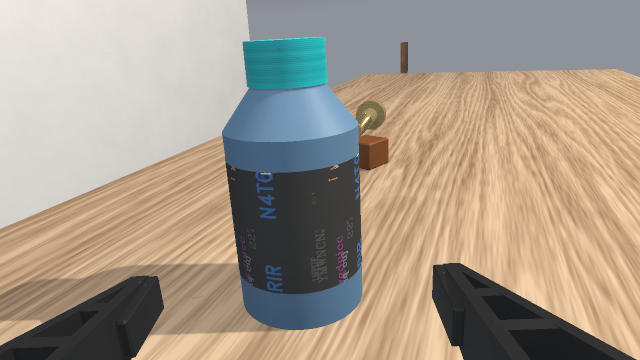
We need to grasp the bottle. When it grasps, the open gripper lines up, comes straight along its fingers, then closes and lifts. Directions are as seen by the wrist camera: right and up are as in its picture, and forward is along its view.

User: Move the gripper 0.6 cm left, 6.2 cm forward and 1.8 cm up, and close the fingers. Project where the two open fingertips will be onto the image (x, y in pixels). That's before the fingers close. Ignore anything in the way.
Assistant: (203, 203) and (374, 195)

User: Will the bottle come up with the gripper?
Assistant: Yes.

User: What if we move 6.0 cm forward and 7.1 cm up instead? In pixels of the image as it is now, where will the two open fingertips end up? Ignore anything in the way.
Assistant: (219, 67) and (391, 58)

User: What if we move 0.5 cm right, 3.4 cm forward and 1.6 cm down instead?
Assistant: (216, 315) and (420, 307)

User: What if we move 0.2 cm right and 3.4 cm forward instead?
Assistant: (207, 264) and (412, 256)

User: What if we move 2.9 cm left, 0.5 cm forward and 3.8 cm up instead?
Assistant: (55, 138) and (311, 125)
